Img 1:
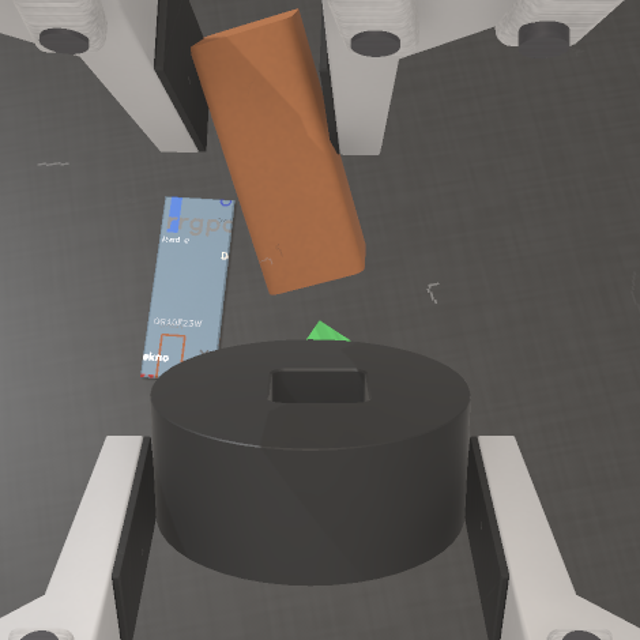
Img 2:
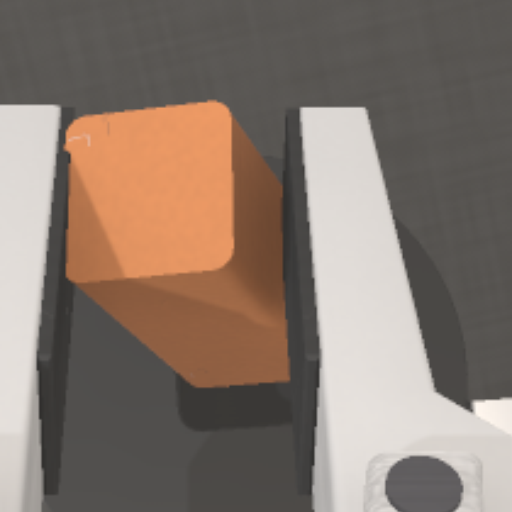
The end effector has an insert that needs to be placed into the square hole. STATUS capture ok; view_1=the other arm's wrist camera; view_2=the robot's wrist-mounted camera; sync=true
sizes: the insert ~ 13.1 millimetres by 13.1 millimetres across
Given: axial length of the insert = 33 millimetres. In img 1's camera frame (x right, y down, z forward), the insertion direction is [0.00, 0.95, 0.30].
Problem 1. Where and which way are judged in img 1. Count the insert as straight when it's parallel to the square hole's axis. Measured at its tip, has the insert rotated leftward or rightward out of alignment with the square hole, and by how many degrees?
Rightward, 16°
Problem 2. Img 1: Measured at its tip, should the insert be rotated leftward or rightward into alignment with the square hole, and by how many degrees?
Leftward, 16°
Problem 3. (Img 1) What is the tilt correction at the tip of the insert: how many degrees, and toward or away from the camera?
4° toward the camera
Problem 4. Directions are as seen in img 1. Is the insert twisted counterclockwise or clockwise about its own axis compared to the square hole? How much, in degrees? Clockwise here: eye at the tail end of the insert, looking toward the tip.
5° clockwise
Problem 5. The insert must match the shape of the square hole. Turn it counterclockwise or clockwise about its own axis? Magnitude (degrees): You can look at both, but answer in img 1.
5° counterclockwise
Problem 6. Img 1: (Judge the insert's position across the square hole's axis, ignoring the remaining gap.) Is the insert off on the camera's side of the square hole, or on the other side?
the camera's side
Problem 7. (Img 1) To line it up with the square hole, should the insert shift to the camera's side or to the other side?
the other side
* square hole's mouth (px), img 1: (318, 384)
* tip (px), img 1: (318, 268)
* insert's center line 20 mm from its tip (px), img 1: (275, 125)
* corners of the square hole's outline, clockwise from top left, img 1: (271, 369), (364, 369), (370, 401), (268, 401)
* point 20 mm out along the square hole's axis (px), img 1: (319, 247)
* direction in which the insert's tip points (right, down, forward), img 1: [0.28, 0.89, 0.35]
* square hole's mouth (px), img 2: (247, 355)
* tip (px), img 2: (255, 310)
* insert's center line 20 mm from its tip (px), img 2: (193, 242)
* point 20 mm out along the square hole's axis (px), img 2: (254, 275)
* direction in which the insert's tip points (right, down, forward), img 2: [0.26, 0.45, 0.85]
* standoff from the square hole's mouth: 17.6 mm
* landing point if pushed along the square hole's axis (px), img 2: (249, 378)
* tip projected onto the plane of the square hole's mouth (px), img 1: (318, 390)
